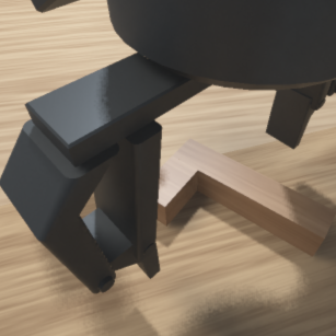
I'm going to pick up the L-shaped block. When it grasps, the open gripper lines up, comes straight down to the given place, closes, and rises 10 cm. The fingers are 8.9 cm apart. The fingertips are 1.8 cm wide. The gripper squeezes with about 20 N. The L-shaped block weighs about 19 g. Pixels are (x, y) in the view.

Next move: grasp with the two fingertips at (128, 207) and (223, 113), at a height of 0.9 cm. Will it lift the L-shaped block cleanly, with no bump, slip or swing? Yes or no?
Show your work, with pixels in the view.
Way in: clear.
The fingers overlap it by 0.9 cm from their tips.
Width at the pads: 4.3 cm
Once gripped, the pads press on it about 5° from head-on.
Weight: about 19 g
Center of mass: (226, 191), 3.1 cm horizontally from the middle of where it's gripped
The pads can hold that.
Answer: Yes
